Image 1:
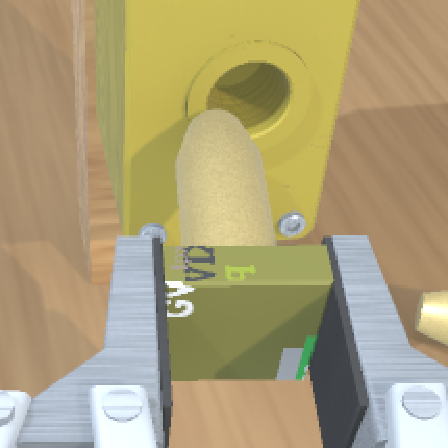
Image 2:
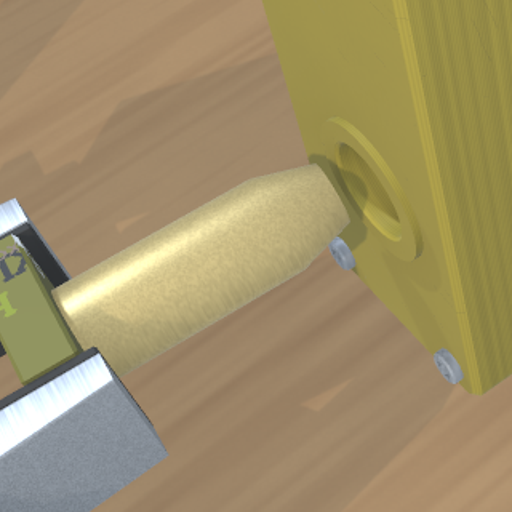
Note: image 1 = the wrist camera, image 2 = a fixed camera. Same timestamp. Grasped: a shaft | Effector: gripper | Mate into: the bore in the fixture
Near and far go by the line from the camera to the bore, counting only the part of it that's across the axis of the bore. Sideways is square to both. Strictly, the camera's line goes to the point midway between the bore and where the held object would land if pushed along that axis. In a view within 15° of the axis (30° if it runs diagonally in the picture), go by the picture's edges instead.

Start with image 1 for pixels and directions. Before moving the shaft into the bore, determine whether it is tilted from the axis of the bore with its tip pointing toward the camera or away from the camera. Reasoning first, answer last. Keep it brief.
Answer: Tip at (214, 131)
30 mm back along its center line: (230, 255)
If it were straight, that would be at (254, 241)
The difference has a component of 5.7 px away from the camera
At about 4.71 px/mm, that's 5.7 / 4.71 = 1.2 mm
Its tail end leans asin(1.2 / 30) = 2° that way, so its tip points toward the camera
So: Toward
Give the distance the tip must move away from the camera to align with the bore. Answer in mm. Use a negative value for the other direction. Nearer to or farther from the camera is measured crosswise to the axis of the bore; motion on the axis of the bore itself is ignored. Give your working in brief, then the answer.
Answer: Image 1: tip at (214, 131), bore at (249, 101)
Image 2: tip at (332, 192), bore at (367, 192)
Let g be the gap along the axis, d the offset away from image 1's camera, and s the offset to the right in image 1
s ≈ -7.5 mm
In image 1 it looks 2.0 mm out along the axis: 0.58 g + 0.81 d + 0.03 s = 2.0
In image 2 it looks 4.2 mm out along the axis: 0.96 g + 0.12 d - 0.24 s = 4.2
Solving: g = 2.4 mm, d = 1.1 mm
So: -1.1
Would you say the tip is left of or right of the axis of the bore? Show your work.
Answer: Tip at (214, 131), bore at (249, 101)
Gap along the axis ≈ 2.3 mm
Pushed straight in, it lands at (211, 124)
Its miss has a component of 43.6 px left
Scale that way ≈ 5.79 px/mm
Offset = 43.6 / 5.79 = 7.5 mm
So: Left
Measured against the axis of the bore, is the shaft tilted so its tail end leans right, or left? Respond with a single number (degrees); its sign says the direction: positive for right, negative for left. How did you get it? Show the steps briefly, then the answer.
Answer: Tip at (214, 131)
30 mm back along its center line: (230, 255)
If it were straight, that would be at (254, 241)
The difference has a component of 28.0 px left
At about 6.55 px/mm, that's 28.0 / 6.55 = 4.3 mm
Its tail end leans asin(4.3 / 30) = 8° that way, so its tip points right
So: -8
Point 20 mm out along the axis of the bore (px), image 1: (278, 169)
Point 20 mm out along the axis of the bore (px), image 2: (241, 270)
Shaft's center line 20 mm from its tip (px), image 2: (204, 266)
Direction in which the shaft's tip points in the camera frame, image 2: [0.83, -0.50, 0.25]
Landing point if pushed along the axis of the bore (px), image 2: (346, 184)
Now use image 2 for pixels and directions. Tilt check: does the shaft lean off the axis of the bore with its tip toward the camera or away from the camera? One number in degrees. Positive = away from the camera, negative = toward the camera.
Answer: -8
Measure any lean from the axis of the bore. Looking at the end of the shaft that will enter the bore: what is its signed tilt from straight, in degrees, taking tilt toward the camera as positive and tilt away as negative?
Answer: 8°
